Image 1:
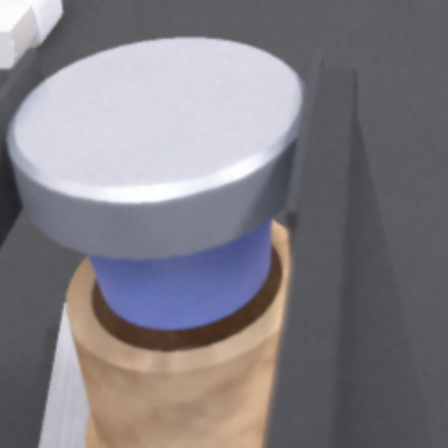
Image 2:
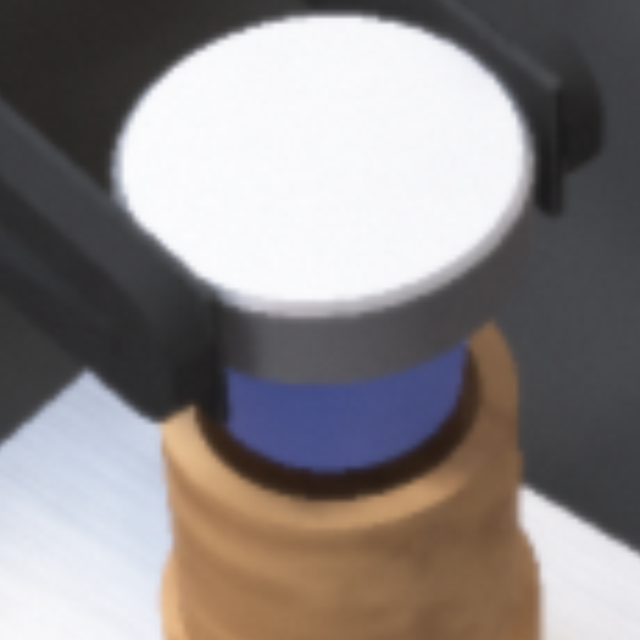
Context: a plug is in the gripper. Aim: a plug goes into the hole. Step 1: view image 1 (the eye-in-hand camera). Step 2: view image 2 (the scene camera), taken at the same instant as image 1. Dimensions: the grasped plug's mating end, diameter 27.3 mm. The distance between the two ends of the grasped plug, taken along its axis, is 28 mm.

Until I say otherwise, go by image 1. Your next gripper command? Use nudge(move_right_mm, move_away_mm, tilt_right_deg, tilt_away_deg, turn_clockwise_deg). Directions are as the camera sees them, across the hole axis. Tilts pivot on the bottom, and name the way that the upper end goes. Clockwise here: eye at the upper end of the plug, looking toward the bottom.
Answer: nudge(0.0, 0.0, 0, 0, 0)

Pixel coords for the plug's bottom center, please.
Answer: (187, 267)

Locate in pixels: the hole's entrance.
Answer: (188, 279)

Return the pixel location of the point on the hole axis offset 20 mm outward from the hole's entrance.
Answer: (172, 169)

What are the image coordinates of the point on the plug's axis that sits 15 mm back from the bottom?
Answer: (174, 185)

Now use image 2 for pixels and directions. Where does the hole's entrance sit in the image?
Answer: (336, 393)

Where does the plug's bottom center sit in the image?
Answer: (335, 376)

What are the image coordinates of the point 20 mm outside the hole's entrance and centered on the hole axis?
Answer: (327, 240)

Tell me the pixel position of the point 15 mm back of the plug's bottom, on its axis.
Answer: (328, 261)

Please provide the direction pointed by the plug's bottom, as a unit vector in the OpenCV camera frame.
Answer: [0.06, 0.55, 0.83]

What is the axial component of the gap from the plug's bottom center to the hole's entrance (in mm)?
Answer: 2 mm

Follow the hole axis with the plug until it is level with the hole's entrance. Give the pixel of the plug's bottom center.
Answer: (336, 393)

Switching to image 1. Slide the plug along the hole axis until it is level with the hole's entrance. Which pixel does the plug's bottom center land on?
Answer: (188, 279)

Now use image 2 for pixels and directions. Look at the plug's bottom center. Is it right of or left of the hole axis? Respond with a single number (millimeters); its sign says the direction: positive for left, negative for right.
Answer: 0
